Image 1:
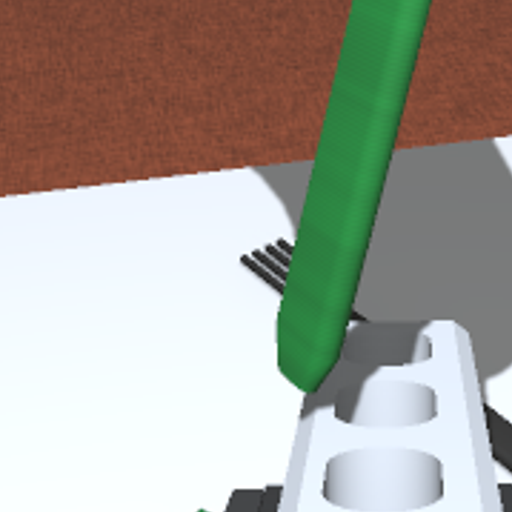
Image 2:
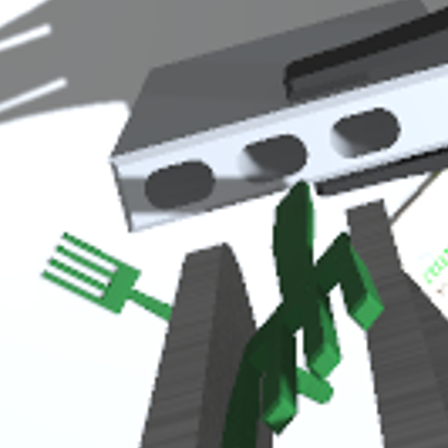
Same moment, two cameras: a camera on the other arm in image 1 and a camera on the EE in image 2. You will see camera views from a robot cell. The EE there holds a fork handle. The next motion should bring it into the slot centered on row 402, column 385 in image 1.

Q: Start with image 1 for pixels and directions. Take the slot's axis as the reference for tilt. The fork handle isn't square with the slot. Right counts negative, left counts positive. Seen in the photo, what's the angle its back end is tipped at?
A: -14.6°

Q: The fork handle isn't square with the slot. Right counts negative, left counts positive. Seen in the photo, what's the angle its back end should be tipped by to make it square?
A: 14.6°

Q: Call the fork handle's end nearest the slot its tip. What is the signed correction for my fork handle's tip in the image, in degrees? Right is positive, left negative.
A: 14.6°

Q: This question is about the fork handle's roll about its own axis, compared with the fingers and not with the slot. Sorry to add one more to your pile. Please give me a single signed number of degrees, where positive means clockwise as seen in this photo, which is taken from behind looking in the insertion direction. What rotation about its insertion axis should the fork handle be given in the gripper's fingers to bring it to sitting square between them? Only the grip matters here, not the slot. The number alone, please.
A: 31.9

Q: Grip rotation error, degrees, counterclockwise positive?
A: +31.9°

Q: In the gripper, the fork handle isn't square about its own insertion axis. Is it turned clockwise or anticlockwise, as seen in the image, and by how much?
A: anticlockwise, 31.9°

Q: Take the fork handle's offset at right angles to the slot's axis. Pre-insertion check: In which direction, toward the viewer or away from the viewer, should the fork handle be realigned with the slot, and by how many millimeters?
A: Away from the viewer, 1.9 mm

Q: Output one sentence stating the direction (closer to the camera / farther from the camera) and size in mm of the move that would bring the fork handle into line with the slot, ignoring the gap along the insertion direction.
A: Move it 1.9 mm farther from the camera.

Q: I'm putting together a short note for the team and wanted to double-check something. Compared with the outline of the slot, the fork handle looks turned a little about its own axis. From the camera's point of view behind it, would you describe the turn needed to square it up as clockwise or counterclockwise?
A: Clockwise

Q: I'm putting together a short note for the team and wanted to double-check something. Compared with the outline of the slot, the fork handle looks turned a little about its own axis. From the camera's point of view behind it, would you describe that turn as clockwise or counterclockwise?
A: Counterclockwise

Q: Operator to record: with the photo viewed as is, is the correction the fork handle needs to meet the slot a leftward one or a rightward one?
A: Rightward

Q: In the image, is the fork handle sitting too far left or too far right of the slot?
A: Left

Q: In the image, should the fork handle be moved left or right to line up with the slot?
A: Right

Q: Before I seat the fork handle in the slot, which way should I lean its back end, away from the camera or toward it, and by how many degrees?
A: Away from the camera, by 4.4 degrees.
